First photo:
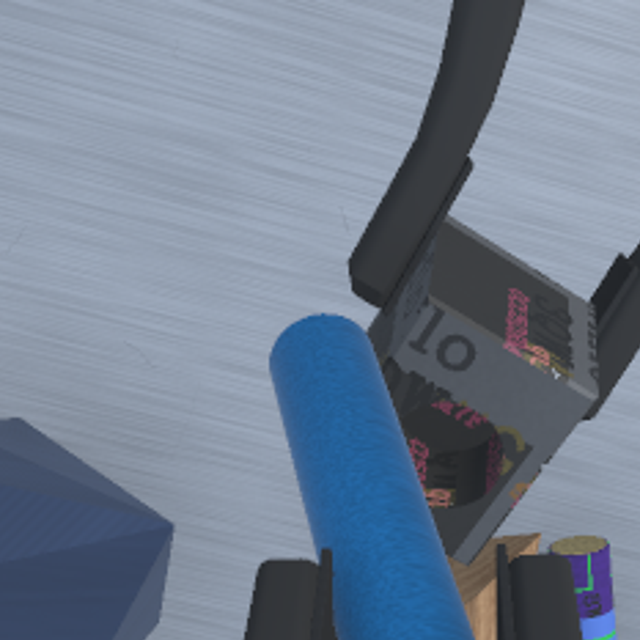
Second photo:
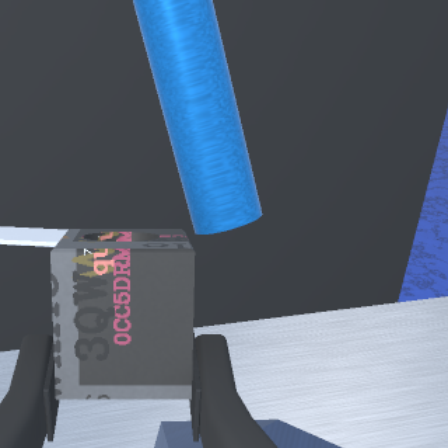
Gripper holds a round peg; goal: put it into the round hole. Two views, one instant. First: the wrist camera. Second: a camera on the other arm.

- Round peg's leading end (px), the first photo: (321,361)
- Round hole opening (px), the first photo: (444,456)
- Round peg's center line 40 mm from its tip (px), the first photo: (395,604)
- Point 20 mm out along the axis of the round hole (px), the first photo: (433,555)
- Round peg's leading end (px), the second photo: (228,223)
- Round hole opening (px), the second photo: (121,236)
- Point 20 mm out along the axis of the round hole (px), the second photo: (120,110)
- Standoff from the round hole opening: 2.6 mm
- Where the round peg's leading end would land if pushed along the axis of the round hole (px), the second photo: (227,239)
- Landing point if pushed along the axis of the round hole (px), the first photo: (324,350)
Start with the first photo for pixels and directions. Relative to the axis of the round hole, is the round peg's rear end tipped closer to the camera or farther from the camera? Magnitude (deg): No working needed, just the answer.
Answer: Farther, 3 degrees
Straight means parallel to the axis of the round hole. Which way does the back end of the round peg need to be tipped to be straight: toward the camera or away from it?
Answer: The back end needs to be tipped toward the camera.
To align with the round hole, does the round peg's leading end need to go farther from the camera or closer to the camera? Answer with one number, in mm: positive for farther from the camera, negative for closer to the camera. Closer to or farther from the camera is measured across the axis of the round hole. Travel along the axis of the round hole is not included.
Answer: 9.8
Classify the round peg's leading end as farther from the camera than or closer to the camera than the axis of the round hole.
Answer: Closer
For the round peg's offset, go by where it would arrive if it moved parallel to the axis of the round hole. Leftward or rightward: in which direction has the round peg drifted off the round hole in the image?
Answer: Leftward
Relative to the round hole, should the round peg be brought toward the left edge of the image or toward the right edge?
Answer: It should be brought toward the right edge.
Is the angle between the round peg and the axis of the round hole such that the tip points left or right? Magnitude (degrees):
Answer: Left, 17 degrees
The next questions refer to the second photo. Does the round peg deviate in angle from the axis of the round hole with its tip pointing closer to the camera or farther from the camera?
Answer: Farther
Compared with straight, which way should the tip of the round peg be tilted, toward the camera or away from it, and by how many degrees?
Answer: Toward the camera, 4°
